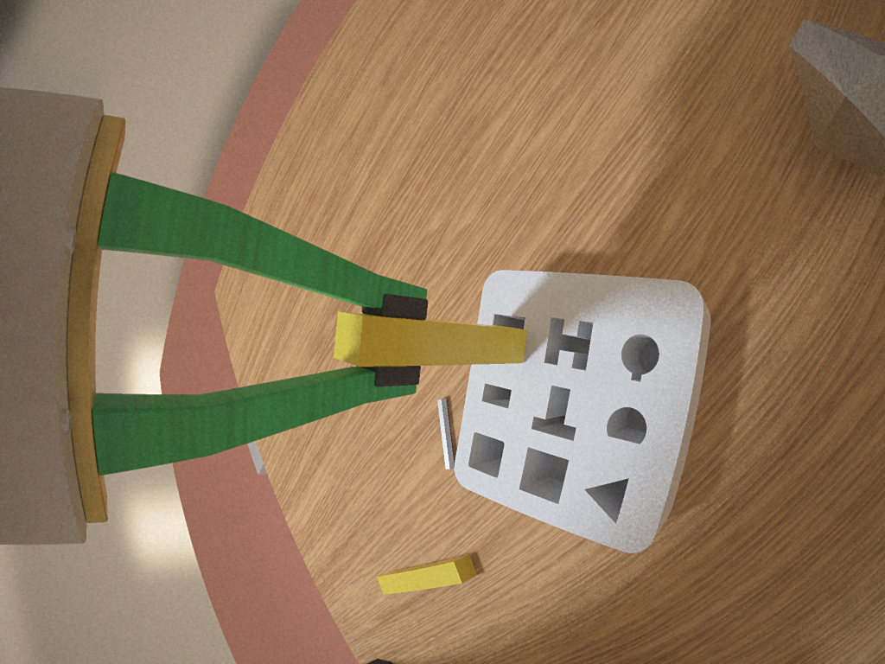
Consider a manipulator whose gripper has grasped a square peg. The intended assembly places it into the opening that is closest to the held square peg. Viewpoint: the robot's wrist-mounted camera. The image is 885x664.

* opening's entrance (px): [506, 333]
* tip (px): [511, 344]
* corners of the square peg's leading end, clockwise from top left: [500, 326], [527, 329], [523, 363], [496, 357]
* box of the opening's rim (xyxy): [488, 313, 524, 354]
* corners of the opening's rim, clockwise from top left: [494, 313], [524, 317], [519, 354], [488, 349]
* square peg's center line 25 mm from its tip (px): [473, 342]
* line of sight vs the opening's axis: 33°
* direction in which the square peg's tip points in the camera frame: [0.71, 0.04, 0.70]
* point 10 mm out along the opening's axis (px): [493, 331]
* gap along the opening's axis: 1 mm
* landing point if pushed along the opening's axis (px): [512, 344]
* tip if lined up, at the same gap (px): [505, 333]
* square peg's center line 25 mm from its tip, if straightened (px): [476, 339]
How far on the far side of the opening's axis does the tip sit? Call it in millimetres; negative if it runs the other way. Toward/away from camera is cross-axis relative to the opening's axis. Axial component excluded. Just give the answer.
-4
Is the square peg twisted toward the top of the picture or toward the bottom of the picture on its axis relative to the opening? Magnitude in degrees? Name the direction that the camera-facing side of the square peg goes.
0°
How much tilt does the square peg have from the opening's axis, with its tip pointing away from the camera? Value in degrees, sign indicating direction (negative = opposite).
-3
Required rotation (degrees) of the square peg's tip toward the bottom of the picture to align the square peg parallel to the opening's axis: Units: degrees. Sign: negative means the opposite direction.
+3
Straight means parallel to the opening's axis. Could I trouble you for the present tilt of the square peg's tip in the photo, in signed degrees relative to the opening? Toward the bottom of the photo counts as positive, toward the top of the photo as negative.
-3°
